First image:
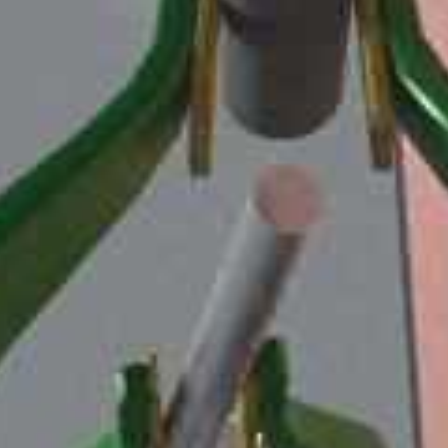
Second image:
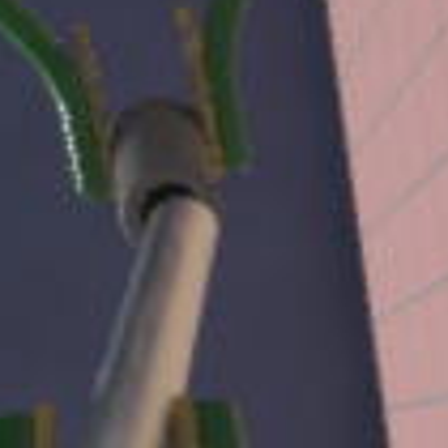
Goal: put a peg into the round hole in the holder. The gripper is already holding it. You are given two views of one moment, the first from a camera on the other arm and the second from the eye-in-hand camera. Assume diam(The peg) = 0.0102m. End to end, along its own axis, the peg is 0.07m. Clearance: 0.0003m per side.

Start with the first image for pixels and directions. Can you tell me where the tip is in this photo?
(288, 198)
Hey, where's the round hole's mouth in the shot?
(281, 84)
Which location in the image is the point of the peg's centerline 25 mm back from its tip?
(247, 293)
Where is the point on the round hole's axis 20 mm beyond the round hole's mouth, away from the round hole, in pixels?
(277, 167)
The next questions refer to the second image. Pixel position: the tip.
(183, 228)
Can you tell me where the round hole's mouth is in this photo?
(171, 212)
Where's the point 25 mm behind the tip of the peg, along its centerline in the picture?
(160, 315)
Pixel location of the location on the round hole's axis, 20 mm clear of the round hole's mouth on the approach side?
(182, 271)
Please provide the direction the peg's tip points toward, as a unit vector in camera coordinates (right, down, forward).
[0.14, -0.32, 0.94]
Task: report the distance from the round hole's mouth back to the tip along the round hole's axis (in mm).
17.7
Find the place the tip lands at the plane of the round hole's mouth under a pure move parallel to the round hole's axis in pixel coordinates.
(173, 178)
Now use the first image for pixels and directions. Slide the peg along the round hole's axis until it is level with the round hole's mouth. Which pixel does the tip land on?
(292, 124)
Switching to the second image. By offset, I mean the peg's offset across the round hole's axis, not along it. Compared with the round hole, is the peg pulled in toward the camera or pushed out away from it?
Pulled in
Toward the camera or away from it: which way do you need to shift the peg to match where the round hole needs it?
Away
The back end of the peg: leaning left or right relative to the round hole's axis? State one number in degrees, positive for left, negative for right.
+12
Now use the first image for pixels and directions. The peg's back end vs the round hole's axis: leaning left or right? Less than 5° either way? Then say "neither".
Left
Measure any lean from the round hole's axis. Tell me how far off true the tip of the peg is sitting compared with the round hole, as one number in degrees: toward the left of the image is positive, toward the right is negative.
-12°
